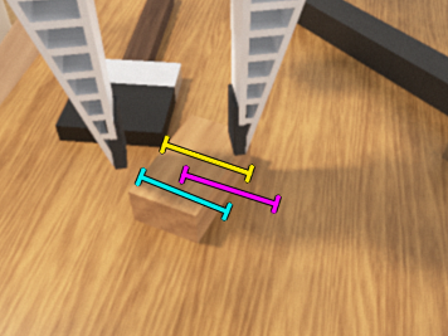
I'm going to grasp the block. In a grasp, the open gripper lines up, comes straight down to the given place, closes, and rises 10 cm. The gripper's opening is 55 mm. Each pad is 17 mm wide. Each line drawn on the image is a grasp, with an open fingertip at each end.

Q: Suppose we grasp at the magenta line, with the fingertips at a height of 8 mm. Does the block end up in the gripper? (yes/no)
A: no
